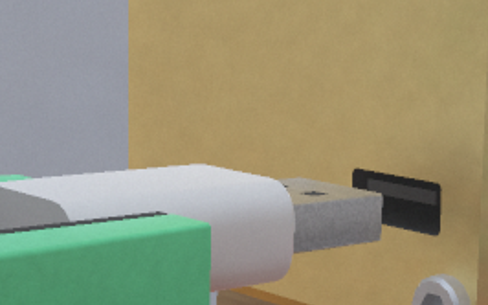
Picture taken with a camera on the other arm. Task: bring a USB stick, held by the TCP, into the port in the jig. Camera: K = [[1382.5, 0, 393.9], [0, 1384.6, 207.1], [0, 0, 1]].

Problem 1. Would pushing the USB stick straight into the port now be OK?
Yes. It's lined up and straight, so slide it straight in.

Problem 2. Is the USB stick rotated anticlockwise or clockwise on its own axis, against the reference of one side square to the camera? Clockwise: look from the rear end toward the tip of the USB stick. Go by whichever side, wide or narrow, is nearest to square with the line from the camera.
Clockwise
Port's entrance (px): [394, 201]
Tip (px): [340, 208]
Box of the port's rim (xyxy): [351, 167, 441, 237]
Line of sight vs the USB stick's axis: 49 deg
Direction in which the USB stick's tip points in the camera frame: [0.72, -0.09, 0.69]
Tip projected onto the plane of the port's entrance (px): [395, 201]
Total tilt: 0 deg
